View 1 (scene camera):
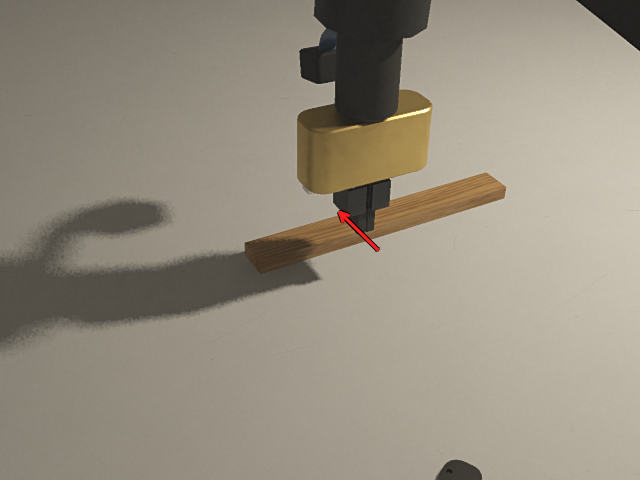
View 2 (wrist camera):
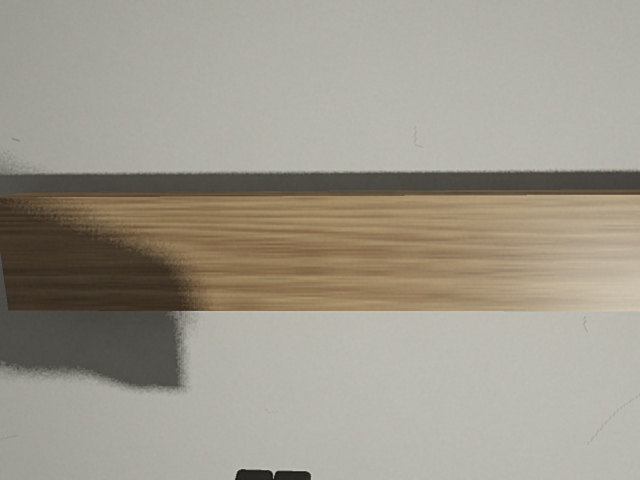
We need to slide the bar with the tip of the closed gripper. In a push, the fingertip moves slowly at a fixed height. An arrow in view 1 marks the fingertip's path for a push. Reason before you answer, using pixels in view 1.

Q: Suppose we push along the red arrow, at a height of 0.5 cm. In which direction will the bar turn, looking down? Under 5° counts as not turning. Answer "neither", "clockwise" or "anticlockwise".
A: Center of mass: [381, 219]
Path: [377, 249] to [339, 212]
Looking along the push, its line passes 2.7 cm left of the center of mass.
Pushing on the left turns it clockwise.
Answer: clockwise
